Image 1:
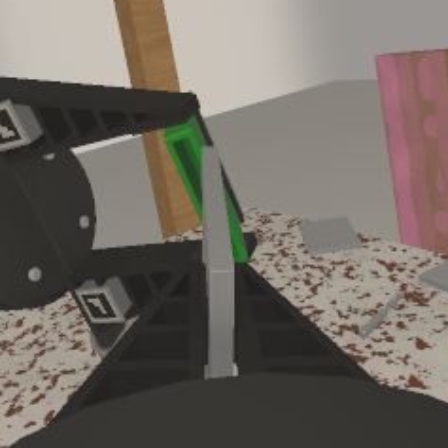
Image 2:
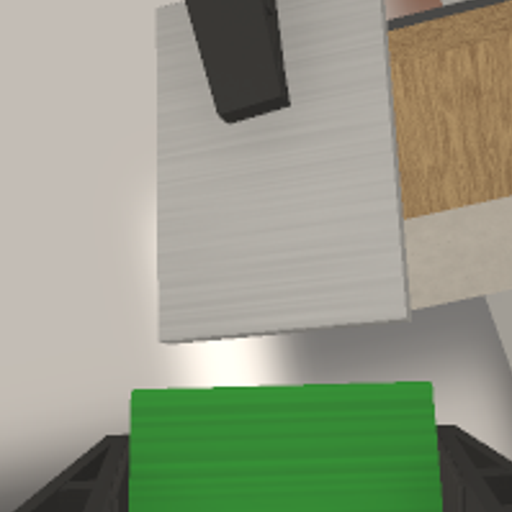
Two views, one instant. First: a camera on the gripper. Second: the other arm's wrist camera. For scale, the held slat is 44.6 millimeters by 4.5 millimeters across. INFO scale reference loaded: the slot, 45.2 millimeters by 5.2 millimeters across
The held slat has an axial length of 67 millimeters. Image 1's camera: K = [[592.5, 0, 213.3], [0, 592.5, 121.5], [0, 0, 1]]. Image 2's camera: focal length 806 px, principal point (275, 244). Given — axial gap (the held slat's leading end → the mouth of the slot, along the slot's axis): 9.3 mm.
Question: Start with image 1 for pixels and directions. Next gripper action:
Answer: Turn the held slat 22° counterclockwise, as seen from its back end. Then push it straight in.
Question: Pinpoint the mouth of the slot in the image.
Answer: (207, 203)
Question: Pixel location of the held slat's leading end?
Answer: (209, 216)
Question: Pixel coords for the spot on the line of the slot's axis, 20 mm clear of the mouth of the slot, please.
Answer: (211, 233)
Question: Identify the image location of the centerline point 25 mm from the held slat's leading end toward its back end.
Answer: (212, 260)
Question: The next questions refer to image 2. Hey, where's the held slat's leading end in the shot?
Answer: (280, 332)
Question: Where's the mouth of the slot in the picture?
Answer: (281, 387)
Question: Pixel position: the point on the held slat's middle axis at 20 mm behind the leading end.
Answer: (275, 220)
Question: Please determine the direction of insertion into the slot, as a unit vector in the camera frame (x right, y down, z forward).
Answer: [0.03, 0.96, -0.26]
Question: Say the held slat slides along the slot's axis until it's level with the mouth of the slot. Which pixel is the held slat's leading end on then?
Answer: (282, 387)
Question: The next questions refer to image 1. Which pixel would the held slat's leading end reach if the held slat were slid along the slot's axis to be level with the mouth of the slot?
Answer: (207, 203)
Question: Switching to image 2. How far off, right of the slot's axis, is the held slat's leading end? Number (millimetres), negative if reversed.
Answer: 0.1
